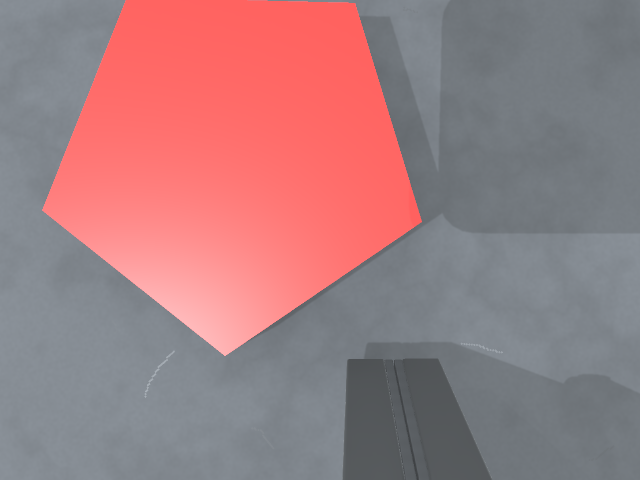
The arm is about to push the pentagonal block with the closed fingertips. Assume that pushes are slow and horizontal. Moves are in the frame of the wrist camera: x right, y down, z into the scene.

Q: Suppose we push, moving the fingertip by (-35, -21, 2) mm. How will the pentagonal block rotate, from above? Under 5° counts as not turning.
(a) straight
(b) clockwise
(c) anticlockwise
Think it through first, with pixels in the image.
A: The push goes from (392, 386) to (173, 251).
In the image, it goes mostly left.
The center of mass is at (240, 164).
The push's line passes below the center of mass.
Pushing left, below the center of mass, turns it clockwise.
Answer: b
